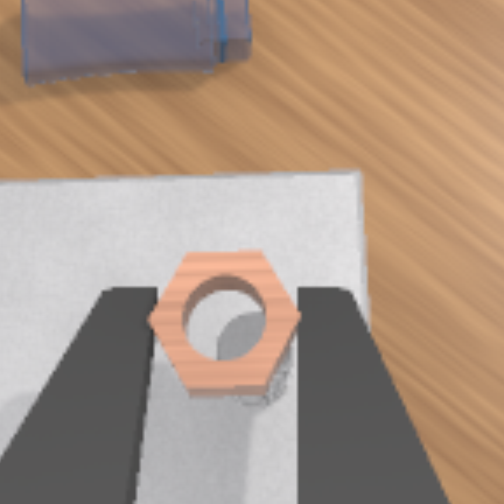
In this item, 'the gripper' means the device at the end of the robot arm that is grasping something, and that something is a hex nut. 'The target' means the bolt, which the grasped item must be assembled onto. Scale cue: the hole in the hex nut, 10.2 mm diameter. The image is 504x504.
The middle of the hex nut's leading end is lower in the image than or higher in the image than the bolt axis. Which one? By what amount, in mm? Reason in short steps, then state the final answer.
Leading end at (227, 330), bolt at (253, 349)
Gap along the axis ≈ 2.8 mm
Pushed straight on, it lands at (228, 335)
Its miss has a component of 14.3 px up in the image
Scale that way ≈ 7.96 px/mm
Offset = 14.3 / 7.96 = 1.8 mm
Answer: Higher, 1.8 mm
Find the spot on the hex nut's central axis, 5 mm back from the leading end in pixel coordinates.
(225, 322)
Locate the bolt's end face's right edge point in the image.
(291, 349)
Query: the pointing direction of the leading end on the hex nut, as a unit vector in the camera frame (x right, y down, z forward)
[-0.01, 0.45, 0.89]
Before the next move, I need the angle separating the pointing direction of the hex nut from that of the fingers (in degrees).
56°
